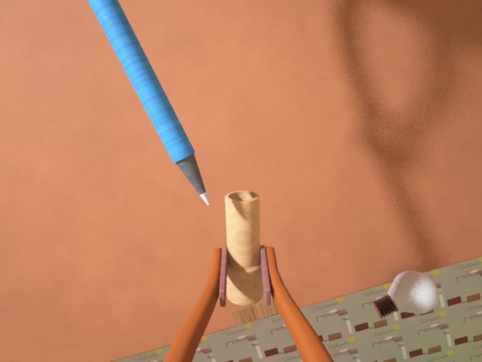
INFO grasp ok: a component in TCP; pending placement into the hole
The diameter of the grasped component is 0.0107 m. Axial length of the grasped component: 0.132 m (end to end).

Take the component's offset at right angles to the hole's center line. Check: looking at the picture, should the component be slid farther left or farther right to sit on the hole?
Farther right

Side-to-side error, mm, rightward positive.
-16.2 mm

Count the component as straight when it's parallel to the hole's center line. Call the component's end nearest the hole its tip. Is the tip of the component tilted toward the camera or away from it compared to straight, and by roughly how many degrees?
Toward the camera, 6.9°

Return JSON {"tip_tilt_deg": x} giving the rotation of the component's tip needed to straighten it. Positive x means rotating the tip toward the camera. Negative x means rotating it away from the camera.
{"tip_tilt_deg": -6.9}

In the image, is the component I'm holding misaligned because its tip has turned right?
Yes

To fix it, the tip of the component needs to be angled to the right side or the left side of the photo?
It needs to be angled to the left side.

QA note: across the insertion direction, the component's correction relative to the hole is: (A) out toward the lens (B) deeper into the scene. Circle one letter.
B
